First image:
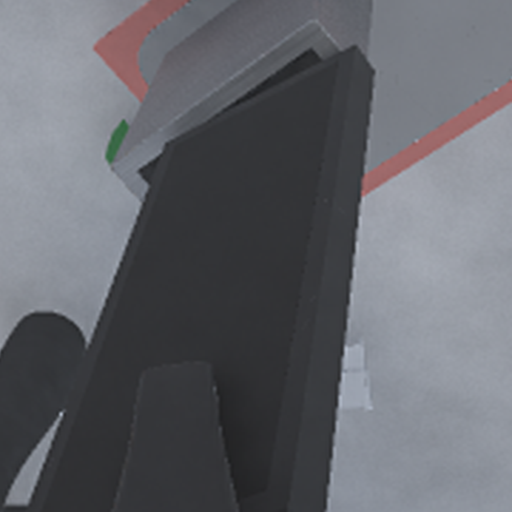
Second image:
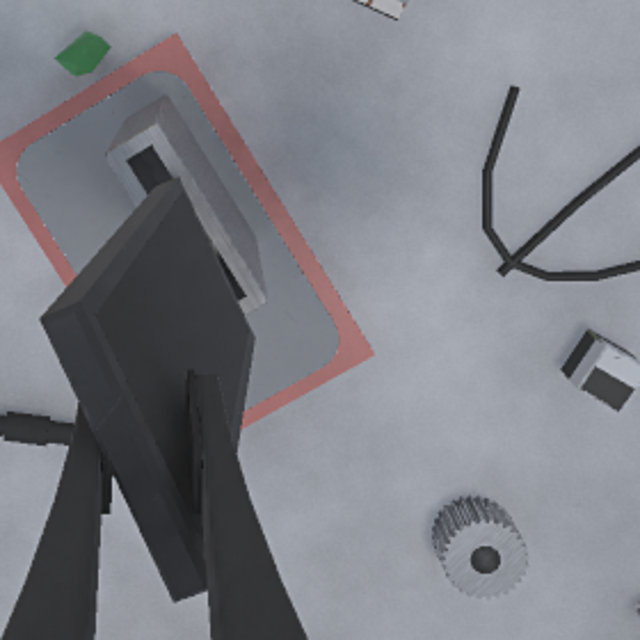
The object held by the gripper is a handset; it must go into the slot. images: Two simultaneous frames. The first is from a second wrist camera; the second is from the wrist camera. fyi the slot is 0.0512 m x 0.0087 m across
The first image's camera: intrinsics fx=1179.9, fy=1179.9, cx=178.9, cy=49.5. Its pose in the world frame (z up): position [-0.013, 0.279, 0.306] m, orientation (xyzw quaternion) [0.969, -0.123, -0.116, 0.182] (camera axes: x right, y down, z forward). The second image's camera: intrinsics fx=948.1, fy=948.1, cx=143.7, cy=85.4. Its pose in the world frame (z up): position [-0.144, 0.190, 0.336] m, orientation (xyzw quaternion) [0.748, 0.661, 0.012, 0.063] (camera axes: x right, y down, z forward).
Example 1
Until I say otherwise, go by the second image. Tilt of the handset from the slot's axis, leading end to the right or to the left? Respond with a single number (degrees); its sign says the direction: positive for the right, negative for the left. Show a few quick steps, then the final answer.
Leading end at (205, 261)
50 mm back along its center line: (182, 316)
If it were straight, that would be at (205, 325)
The difference has a component of 23.1 px to the left
At about 4.38 px/mm, that's 23.1 / 4.38 = 5.3 mm
Its rear end leans asin(5.3 / 50) = 6° that way, so its leading end points to the right
Final answer: 6
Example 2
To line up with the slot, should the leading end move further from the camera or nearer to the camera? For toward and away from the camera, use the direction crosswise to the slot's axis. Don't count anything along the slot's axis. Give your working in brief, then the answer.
The second image: leading end at (205, 261), slot at (186, 228)
The first image: leading end at (267, 105), slot at (233, 125)
Let g be the gap along the axis, d the offset away from the second image's camera, and s the offset to the right in the second image
s ≈ 5.7 mm
In the second image it looks 8.6 mm out along the axis: 0.26 g + 0.97 d - 0.04 s = 8.6
In the first image it looks -6.4 mm out along the axis: 0.46 g - 0.33 d - 0.82 s = -6.4
Solving: g = 2.3 mm, d = 8.5 mm
Final answer: nearer
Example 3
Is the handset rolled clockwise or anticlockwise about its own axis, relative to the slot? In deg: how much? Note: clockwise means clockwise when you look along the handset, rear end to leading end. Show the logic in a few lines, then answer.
Across its leading end, its midline runs from (169, 184) to (241, 337)
Matched to the slot, that would run from (161, 188) to (249, 333)
So it's rolled about 6° clockwise
Final answer: 6° clockwise
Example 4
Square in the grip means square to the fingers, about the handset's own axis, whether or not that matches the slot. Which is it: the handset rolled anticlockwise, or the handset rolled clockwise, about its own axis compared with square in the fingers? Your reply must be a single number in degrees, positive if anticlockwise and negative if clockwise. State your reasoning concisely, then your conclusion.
Across its leading end, its midline runs from (169, 184) to (241, 337)
Square in the fingers, that would run from (206, 177) to (205, 343)
So it's rolled about 26° anticlockwise
Final answer: 26
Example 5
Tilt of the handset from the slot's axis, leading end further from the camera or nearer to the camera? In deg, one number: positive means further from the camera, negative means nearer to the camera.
2
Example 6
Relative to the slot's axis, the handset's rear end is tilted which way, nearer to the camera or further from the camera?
nearer
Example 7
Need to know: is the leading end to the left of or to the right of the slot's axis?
right
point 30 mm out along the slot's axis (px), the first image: (211, 192)
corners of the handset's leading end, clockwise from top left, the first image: (173, 141), (354, 47), (367, 66), (186, 158)
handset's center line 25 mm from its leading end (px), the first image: (250, 171)
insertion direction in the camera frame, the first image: [0.18, -0.38, 0.91]
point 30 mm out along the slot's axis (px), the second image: (184, 259)
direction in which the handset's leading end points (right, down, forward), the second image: [0.17, -0.07, 0.98]
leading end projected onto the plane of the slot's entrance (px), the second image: (205, 258)
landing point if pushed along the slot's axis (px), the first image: (268, 100)
